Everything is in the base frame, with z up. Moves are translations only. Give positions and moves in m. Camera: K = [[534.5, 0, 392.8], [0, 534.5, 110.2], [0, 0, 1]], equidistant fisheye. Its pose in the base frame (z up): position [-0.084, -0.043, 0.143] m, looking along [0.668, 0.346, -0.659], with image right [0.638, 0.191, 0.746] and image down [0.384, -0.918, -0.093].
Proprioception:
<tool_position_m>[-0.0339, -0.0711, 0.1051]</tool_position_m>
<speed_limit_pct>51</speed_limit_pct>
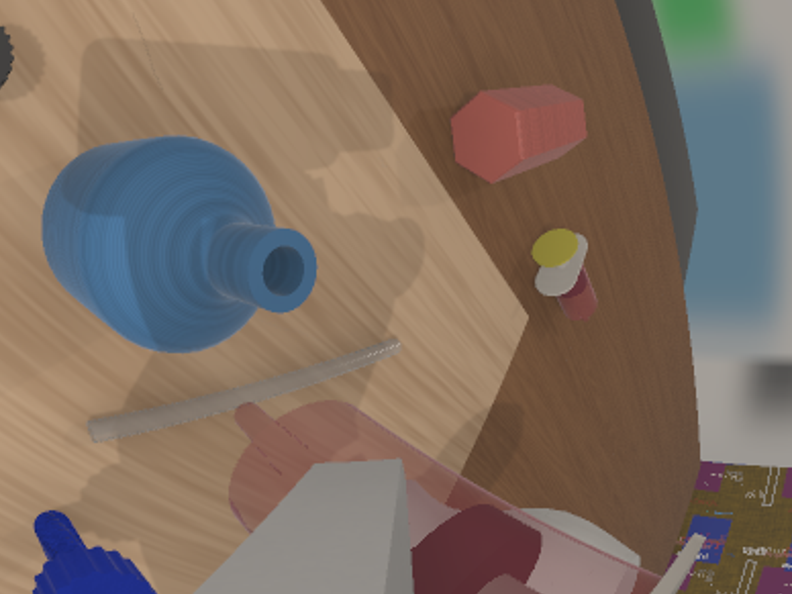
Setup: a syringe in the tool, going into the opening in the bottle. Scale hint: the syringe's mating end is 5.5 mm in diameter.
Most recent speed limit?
51%

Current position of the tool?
[-0.0339, -0.0711, 0.1051]

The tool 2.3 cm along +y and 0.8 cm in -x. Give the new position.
[-0.0419, -0.0481, 0.1051]

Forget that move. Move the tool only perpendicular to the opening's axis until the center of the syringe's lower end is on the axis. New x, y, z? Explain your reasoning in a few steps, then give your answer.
Now at [-0.0339, -0.0711, 0.1051]
Move by [0.0019, 0.0237, 0.0000]
x: -0.0339 + 0.0019 = -0.0320
y: -0.0711 + 0.0237 = -0.0474
z: 0.1051 + 0.0000 = 0.1051
Answer: [-0.0320, -0.0474, 0.1051]
